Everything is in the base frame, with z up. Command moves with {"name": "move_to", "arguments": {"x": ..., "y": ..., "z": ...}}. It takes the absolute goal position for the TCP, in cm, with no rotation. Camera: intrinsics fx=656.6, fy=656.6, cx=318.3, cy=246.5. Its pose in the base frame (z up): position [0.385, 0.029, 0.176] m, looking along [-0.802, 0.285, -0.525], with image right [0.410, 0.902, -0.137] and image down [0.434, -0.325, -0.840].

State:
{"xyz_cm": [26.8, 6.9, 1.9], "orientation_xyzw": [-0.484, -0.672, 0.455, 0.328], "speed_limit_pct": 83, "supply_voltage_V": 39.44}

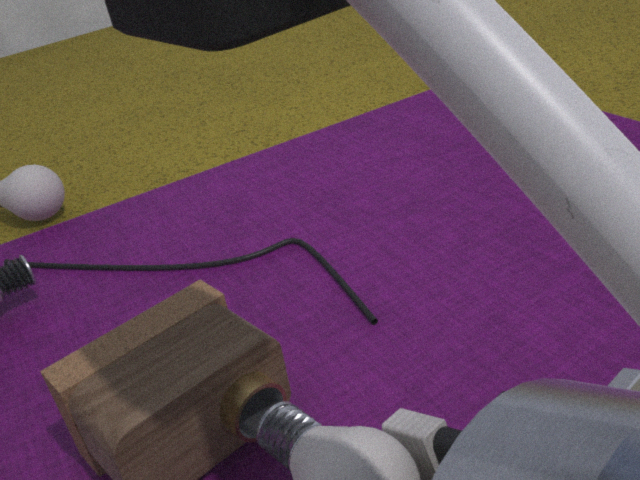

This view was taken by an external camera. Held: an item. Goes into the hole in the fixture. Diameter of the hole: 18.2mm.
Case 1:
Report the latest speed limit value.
83%
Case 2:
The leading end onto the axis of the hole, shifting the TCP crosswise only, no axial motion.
{"name": "move_to", "arguments": {"x": 26.8, "y": 6.9, "z": 1.9}}
